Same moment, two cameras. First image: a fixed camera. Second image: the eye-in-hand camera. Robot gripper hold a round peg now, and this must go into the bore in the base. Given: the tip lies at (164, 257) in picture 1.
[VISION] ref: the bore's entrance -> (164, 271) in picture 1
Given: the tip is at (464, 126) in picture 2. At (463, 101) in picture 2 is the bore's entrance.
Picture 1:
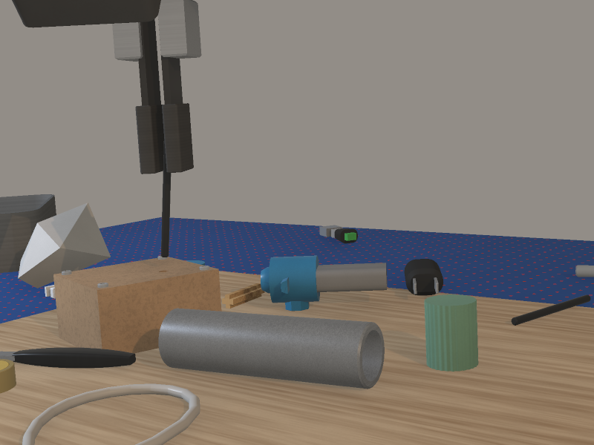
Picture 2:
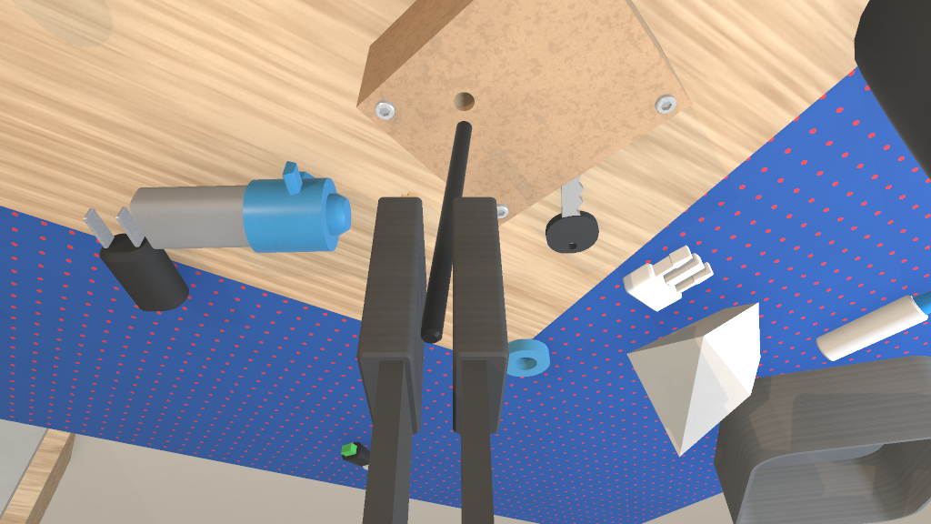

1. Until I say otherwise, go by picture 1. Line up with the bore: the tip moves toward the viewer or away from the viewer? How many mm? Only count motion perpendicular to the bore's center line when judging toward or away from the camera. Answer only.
2.9 mm toward
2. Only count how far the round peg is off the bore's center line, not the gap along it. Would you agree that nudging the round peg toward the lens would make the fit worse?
No
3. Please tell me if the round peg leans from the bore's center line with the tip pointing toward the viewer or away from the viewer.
away
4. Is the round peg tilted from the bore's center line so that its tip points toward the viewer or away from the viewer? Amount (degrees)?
2° away
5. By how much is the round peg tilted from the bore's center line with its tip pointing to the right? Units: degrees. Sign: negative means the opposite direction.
-6
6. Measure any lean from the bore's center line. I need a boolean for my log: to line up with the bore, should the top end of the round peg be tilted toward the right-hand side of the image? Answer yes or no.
no
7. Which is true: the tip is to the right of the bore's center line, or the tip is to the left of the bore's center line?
right
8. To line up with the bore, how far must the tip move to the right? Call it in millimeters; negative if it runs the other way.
-0.8
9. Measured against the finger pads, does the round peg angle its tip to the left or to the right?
left
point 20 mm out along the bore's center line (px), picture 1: (161, 234)
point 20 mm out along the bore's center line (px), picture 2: (465, 145)
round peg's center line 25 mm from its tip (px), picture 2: (454, 186)
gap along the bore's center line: 7.2 mm
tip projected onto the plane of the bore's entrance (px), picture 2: (464, 111)
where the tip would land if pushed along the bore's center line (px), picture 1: (165, 270)
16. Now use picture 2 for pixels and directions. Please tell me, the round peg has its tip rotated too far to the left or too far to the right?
Too far to the right.
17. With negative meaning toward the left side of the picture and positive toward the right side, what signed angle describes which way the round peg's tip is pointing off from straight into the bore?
+6°
